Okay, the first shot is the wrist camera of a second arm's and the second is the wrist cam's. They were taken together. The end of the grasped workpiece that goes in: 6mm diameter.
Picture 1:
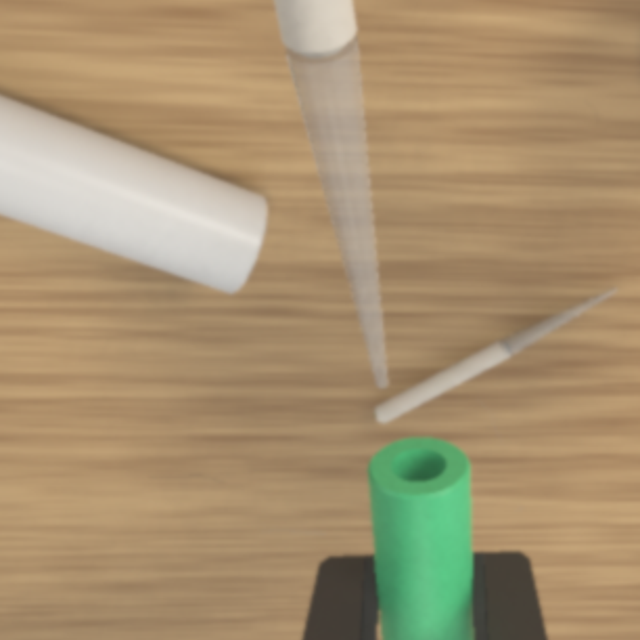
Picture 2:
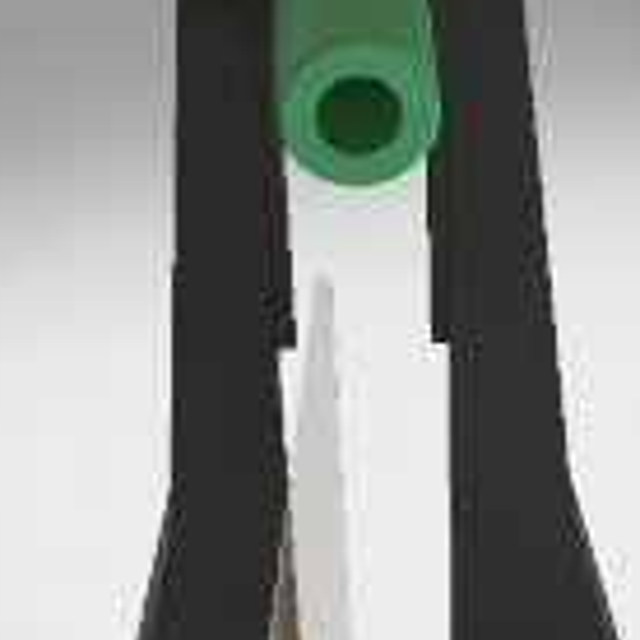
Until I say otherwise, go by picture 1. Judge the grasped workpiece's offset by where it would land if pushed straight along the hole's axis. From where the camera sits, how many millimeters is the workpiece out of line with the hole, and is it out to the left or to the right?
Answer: 3 mm, to the left

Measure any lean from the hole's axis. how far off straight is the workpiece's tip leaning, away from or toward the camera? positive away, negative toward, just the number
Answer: +11°

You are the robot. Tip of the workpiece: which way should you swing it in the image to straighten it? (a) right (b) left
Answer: b

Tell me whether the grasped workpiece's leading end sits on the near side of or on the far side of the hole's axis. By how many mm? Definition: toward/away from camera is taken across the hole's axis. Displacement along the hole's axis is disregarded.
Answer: near side, 5 mm

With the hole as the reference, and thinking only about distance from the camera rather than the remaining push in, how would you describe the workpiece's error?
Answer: Closer to the camera than the target
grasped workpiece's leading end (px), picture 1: (382, 384)
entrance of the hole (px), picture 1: (418, 465)
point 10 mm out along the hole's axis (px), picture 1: (414, 392)
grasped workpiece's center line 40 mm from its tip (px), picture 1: (319, 33)
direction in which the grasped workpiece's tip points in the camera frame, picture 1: [0.09, 0.66, 0.75]
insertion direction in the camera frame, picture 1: [0.03, 0.79, 0.61]
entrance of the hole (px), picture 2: (358, 116)
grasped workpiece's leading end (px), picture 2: (324, 282)
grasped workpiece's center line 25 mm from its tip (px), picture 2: (314, 547)
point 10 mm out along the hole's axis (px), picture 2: (364, 186)
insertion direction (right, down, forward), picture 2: [-0.05, -0.71, 0.70]
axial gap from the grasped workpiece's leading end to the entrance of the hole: 14 mm
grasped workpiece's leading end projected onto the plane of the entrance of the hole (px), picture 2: (318, 178)
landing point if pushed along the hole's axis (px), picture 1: (389, 491)

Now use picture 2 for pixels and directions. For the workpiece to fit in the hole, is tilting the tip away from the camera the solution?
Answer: Yes
